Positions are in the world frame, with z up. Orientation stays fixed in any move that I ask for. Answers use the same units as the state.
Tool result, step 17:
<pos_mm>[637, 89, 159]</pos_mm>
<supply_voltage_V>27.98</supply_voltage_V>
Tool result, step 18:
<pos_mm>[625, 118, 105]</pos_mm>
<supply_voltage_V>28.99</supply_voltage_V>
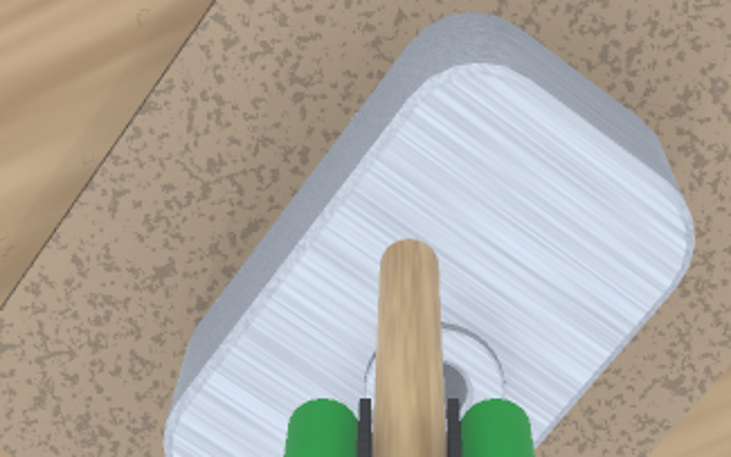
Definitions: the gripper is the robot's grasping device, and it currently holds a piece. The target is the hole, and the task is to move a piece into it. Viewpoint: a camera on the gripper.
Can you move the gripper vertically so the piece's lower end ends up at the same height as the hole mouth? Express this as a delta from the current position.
[0, 0, -10]
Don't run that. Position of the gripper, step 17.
[637, 89, 159]
